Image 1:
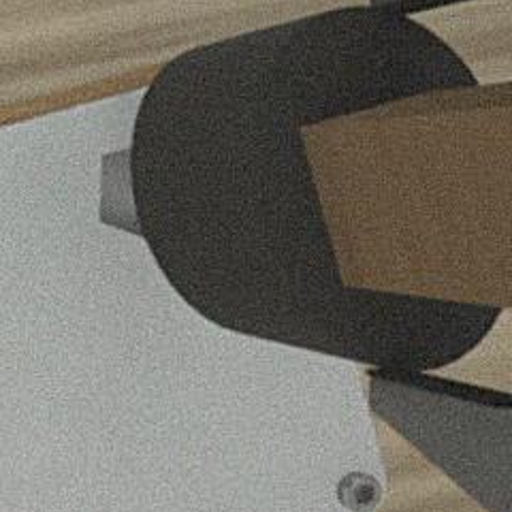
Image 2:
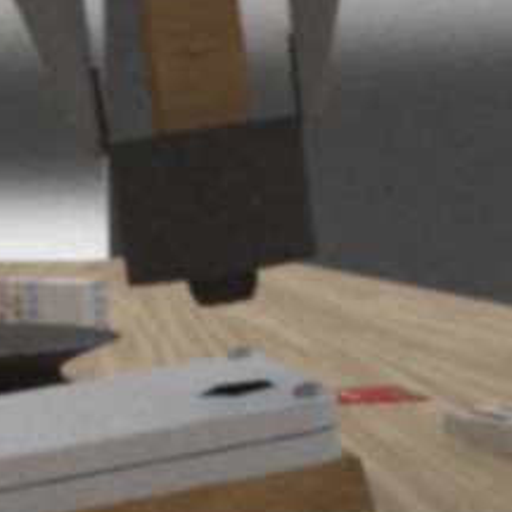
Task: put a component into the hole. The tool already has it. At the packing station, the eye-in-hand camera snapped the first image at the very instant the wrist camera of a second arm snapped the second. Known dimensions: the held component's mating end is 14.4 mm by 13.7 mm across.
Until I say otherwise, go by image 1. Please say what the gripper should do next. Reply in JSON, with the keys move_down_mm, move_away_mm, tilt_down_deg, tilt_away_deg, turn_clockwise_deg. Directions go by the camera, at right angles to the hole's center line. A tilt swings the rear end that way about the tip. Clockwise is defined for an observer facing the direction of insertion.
{"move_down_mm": 0.0, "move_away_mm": -0.1, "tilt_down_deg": 0, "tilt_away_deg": 0, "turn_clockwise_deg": 0}
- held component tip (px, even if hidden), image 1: (209, 189)
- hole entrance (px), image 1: (146, 190)
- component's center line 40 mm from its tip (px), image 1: (433, 188)
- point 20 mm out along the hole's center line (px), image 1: (217, 190)
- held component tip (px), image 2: (226, 302)
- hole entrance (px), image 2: (238, 388)
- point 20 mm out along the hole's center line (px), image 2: (225, 292)
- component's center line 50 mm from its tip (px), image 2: (191, 43)
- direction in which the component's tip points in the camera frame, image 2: [0.15, 0.96, 0.24]
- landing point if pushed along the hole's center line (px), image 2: (238, 388)
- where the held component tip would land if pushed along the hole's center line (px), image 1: (146, 190)
